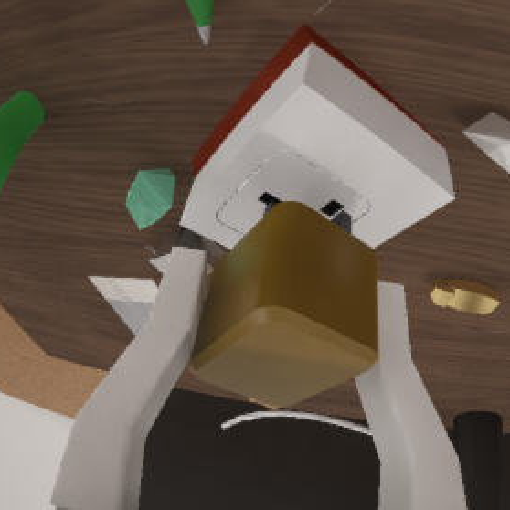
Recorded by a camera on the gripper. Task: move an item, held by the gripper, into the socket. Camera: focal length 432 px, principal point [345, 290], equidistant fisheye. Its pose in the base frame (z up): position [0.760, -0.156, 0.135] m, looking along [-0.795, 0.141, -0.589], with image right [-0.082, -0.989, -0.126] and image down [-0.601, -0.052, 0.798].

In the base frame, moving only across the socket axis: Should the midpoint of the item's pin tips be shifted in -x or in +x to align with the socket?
-x
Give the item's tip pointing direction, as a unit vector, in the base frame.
[-0.01, 0.10, -0.99]
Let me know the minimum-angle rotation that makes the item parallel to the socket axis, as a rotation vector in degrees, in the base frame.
[-1, -6, -1]
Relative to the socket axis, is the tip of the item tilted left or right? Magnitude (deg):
right, 1°
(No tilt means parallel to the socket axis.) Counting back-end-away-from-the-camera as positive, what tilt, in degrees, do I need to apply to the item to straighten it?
6 degrees
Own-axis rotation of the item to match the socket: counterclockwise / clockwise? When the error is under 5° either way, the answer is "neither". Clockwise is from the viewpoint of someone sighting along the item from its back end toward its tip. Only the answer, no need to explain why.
neither
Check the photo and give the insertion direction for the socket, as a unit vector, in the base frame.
[0.09, 0.09, -0.99]
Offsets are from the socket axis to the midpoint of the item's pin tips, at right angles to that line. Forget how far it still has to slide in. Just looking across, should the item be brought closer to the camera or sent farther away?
farther away
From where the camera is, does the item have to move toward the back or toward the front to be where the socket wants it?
back
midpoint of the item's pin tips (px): [296, 221]
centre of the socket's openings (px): [290, 211]
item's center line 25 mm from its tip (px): [288, 280]
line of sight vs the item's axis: 44°
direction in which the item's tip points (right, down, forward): [0.02, -0.79, 0.61]
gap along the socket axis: 7 mm
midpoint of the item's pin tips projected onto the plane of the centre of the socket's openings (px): [299, 205]
